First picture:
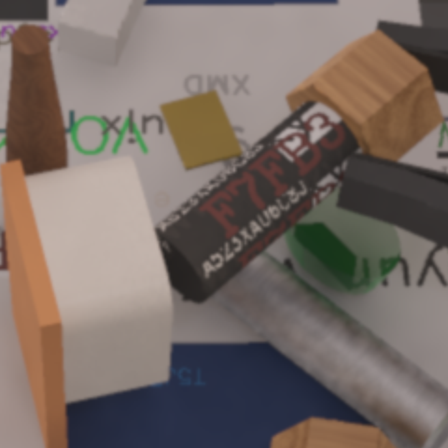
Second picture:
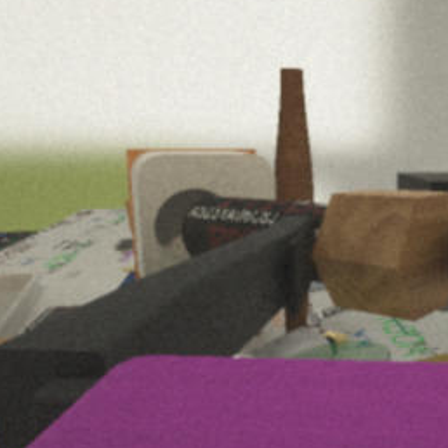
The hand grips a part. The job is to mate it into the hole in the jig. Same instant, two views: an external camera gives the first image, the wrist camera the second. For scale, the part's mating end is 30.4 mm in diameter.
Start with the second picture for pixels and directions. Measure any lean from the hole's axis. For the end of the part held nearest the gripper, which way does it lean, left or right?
right

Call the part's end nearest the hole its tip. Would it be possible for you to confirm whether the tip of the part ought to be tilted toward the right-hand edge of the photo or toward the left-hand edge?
It ought to be tilted toward the right-hand edge.

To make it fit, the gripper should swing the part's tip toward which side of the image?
Right

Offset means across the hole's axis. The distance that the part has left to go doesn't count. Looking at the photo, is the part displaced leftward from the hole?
No
